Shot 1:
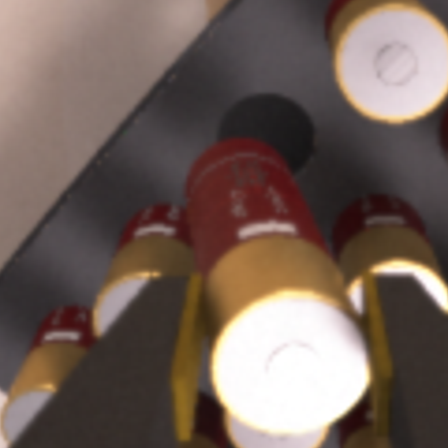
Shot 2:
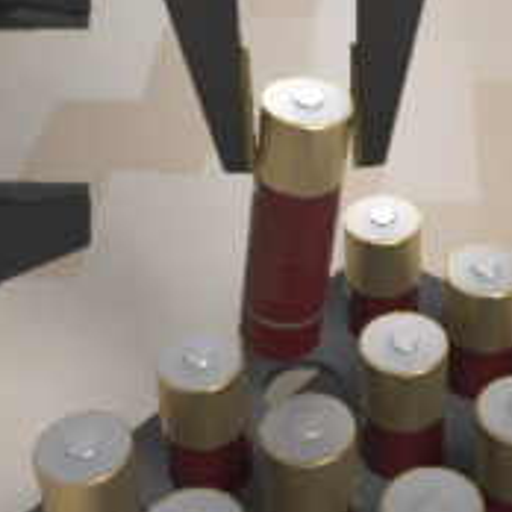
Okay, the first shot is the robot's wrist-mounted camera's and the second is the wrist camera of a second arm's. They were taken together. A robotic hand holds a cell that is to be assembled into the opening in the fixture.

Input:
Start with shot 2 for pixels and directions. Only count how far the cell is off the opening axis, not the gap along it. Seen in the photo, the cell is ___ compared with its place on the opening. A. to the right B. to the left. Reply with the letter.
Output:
B
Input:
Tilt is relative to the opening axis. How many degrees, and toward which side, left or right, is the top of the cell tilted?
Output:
8 degrees, right
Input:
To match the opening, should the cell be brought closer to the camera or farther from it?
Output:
Farther
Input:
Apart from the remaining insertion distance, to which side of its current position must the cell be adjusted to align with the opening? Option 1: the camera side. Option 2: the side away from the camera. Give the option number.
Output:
2
